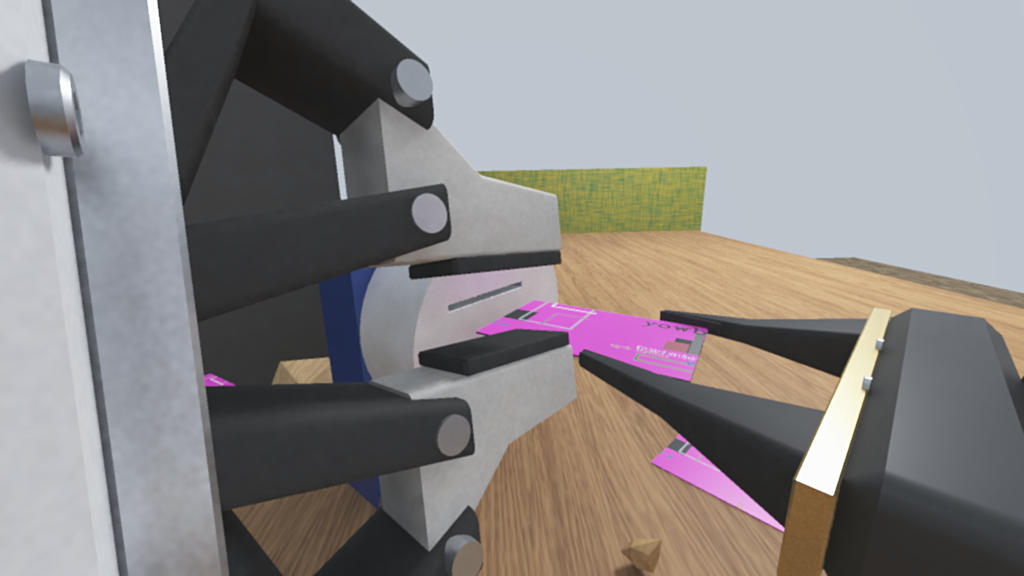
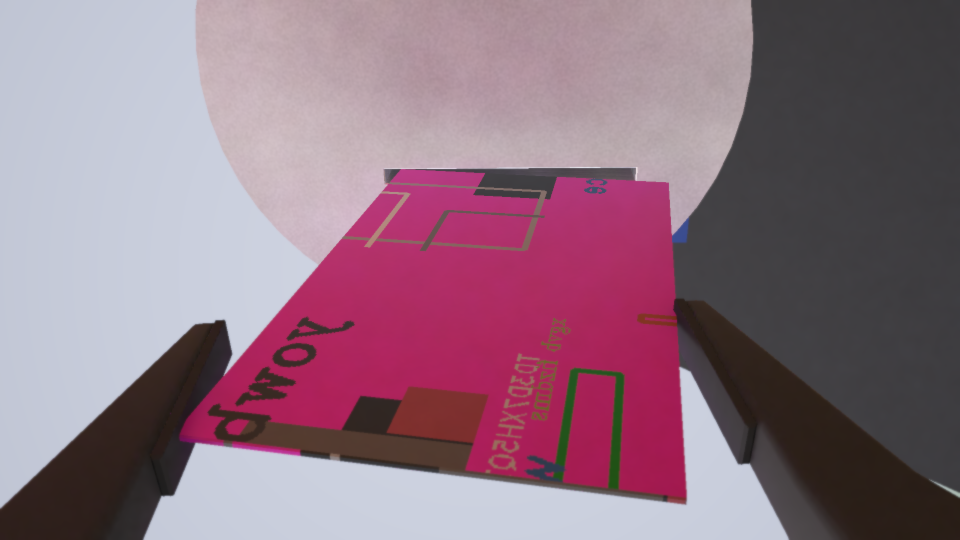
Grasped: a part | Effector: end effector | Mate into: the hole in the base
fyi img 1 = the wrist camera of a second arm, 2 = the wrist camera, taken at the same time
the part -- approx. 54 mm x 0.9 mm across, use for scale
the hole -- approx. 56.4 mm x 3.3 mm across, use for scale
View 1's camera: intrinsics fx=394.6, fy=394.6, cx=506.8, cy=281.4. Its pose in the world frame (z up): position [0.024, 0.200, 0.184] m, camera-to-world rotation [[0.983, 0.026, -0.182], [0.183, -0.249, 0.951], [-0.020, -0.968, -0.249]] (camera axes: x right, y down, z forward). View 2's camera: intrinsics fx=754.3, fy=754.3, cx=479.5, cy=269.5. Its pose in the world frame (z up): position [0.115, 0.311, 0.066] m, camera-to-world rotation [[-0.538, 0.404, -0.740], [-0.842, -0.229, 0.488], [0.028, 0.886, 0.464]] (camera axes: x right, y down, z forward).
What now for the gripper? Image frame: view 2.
Tilt the part's back end 8 degrees right, pivoting on its tip. Move the part 5 mm left and 6 mm away from the camera. Then push it straight in.
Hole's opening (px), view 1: [488, 295]
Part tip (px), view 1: [508, 314]
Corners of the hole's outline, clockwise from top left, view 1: [448, 305], [521, 281], [522, 286], [448, 312]
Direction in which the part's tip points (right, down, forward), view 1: [-0.85, -0.12, 0.51]
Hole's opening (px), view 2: [509, 175]
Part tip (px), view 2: [530, 177]
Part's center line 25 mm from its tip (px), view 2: [510, 227]
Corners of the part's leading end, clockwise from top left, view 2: [407, 169], [661, 181], [660, 186], [408, 173]
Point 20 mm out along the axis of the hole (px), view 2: [506, 210]
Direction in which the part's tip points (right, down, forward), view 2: [0.20, -0.45, 0.87]
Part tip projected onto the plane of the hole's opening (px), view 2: [530, 150]
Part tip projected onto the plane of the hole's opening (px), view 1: [483, 308]
